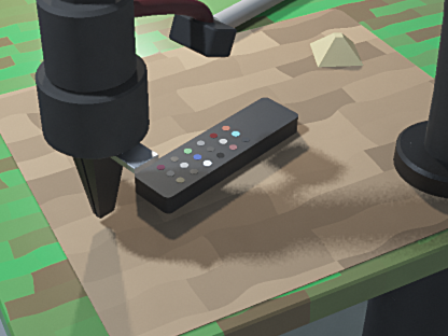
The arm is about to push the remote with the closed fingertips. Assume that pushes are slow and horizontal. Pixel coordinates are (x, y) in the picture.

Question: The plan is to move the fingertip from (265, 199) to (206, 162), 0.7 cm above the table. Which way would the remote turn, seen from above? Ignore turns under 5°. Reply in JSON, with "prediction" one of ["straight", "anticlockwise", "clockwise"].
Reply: {"prediction": "clockwise"}

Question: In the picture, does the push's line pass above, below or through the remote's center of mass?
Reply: Below it

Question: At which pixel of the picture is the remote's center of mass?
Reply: (219, 151)
